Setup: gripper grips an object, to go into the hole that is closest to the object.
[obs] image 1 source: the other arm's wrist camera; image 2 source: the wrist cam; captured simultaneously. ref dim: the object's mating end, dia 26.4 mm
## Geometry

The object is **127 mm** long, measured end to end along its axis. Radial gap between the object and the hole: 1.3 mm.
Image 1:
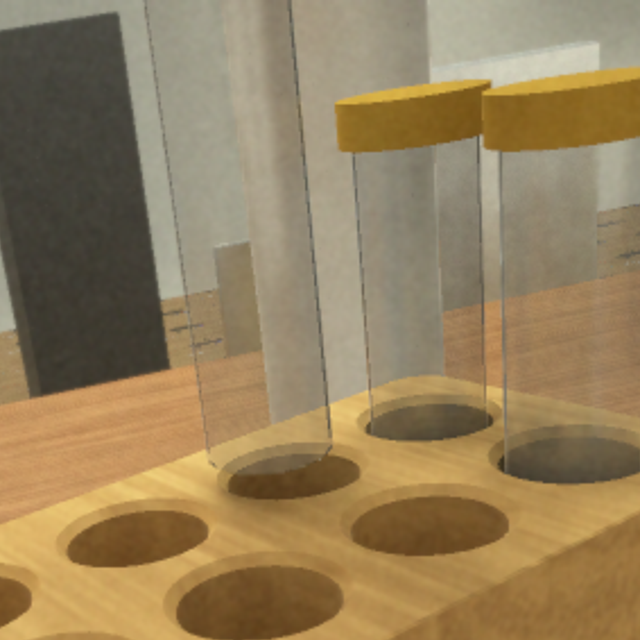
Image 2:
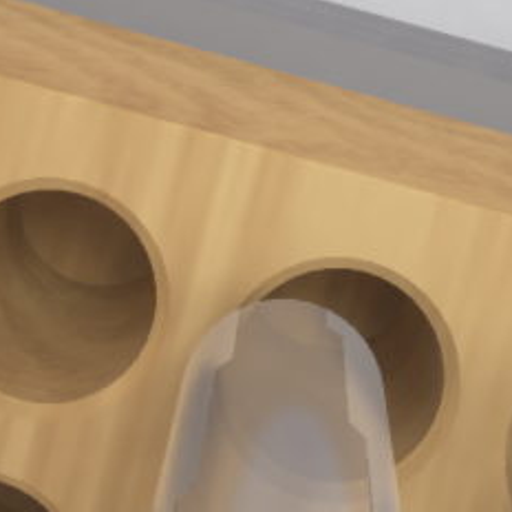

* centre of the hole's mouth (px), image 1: (292, 469)
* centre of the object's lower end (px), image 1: (270, 454)
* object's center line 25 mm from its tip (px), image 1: (256, 337)
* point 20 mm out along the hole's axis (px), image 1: (283, 380)
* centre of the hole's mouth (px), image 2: (337, 380)
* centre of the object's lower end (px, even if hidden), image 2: (282, 398)
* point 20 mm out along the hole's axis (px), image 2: (340, 439)
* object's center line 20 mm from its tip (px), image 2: (279, 460)
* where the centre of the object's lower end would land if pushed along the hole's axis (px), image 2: (283, 381)
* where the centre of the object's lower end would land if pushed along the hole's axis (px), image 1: (273, 481)
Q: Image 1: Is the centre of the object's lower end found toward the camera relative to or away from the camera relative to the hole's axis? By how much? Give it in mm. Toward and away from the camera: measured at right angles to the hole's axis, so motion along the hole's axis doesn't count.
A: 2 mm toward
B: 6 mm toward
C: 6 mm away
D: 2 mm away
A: B
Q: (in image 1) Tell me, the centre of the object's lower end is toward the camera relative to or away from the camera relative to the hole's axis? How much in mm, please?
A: 6 mm toward
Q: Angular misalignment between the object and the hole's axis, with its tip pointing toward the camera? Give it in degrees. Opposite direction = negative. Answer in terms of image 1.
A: 0
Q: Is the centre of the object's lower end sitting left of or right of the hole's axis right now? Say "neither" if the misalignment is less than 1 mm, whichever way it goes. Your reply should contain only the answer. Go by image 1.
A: left
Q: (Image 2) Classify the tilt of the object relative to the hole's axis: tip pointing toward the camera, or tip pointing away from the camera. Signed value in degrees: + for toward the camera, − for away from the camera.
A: 0
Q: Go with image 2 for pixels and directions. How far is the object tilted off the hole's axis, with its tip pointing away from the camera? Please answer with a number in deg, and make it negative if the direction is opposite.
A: 0
